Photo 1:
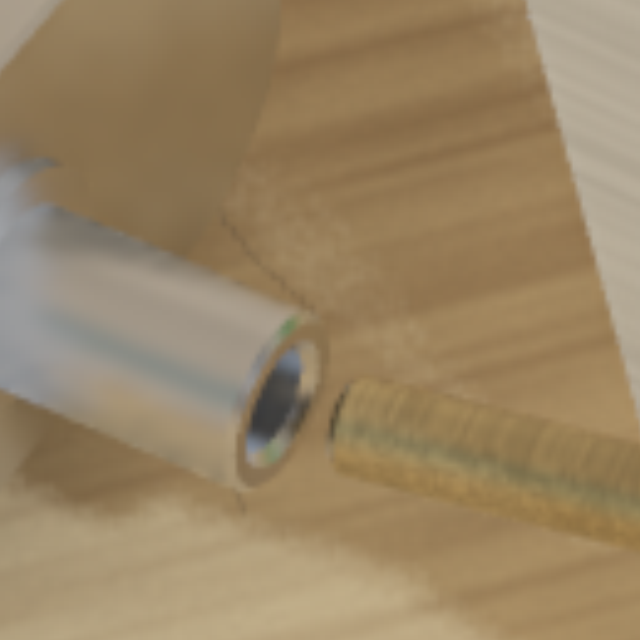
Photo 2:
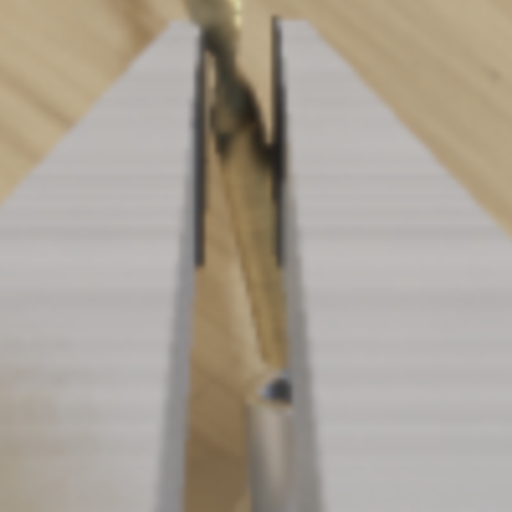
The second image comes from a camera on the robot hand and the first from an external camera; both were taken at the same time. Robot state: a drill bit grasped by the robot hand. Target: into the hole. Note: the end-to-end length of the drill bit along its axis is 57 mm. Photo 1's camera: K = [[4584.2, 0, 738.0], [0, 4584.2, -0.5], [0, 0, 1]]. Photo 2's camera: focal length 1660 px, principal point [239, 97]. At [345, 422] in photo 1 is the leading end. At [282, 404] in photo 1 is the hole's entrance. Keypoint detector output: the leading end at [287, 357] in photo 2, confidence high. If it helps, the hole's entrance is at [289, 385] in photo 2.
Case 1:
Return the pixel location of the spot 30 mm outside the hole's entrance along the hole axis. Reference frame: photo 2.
[274, 102]
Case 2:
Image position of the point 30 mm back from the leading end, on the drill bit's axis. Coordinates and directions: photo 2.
[228, 80]
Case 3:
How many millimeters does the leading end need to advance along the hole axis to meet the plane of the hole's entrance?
3 mm
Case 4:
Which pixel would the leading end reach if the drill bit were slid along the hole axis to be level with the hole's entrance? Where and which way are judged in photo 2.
[289, 388]
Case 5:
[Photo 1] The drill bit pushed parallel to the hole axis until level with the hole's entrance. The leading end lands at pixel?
[282, 396]
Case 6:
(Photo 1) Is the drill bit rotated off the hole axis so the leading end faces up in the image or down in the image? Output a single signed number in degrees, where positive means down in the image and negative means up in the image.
8
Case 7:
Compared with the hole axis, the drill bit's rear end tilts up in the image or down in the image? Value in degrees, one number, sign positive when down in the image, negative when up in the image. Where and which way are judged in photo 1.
-8
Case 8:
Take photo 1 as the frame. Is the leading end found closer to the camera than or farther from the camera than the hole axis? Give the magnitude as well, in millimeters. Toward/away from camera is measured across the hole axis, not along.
0 mm
